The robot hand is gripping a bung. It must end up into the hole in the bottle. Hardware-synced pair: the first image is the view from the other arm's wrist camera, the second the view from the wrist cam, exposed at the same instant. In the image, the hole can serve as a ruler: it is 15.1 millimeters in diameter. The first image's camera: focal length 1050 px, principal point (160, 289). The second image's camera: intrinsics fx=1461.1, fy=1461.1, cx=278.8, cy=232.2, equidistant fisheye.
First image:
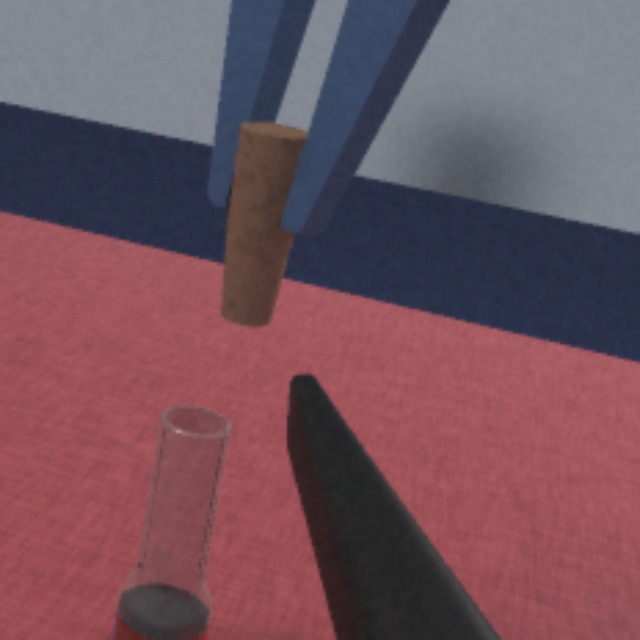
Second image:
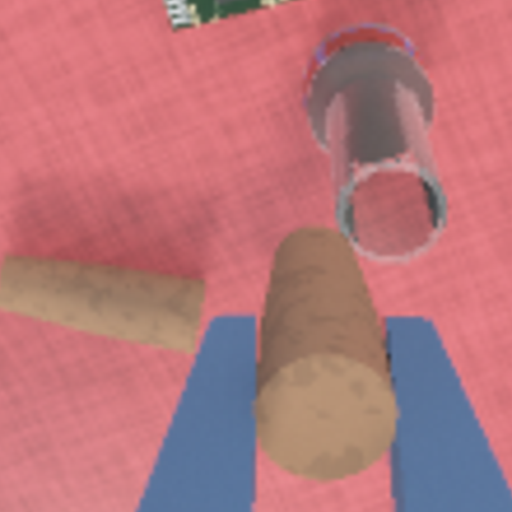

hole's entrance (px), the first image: (196, 420)
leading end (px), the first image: (245, 316)
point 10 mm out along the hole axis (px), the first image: (203, 383)
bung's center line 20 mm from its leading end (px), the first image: (260, 232)
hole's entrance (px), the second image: (392, 213)
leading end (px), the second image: (314, 264)
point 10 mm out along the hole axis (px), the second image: (397, 238)
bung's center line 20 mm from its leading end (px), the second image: (319, 329)
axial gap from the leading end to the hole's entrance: 33 mm
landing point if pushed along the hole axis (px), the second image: (309, 176)
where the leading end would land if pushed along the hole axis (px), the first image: (221, 448)
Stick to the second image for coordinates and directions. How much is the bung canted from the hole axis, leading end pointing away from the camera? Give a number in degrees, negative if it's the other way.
1
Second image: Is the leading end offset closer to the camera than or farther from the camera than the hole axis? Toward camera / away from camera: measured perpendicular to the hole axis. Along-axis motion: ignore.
closer
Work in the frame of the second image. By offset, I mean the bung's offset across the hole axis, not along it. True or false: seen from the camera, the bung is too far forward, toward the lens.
True
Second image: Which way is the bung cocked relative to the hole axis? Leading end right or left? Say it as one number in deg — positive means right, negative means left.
0
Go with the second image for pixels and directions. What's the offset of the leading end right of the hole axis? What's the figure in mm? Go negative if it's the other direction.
-12
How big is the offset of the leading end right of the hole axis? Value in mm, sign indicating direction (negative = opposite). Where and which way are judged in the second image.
-12
